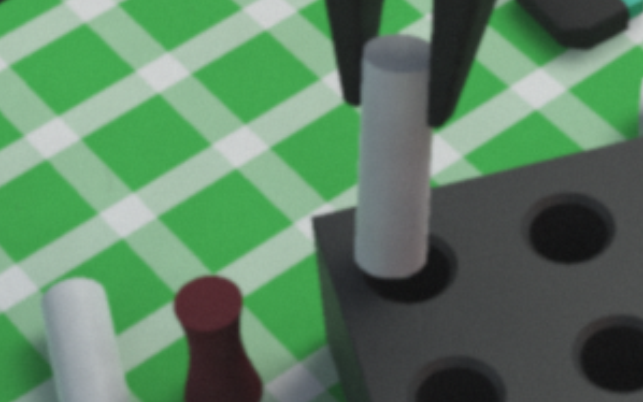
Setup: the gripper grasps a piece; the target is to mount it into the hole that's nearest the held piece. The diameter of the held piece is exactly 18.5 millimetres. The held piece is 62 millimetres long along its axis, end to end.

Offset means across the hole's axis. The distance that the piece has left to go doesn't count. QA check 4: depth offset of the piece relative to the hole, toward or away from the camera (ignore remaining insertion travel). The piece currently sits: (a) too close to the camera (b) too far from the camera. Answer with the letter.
b

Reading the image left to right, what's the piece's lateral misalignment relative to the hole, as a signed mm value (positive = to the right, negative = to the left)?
-5 mm

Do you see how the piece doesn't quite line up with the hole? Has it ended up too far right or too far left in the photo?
It's ended up too far left.

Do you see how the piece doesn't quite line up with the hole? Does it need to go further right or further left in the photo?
It needs to go further right.

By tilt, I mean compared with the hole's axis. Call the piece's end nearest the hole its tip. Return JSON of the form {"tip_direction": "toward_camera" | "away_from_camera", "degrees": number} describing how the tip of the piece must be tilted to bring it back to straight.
{"tip_direction": "away_from_camera", "degrees": 14}

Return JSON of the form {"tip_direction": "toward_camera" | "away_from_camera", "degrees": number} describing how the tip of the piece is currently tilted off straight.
{"tip_direction": "toward_camera", "degrees": 14}

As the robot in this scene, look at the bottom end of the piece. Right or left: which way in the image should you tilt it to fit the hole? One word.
right

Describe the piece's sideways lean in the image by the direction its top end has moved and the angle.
Right, 7°
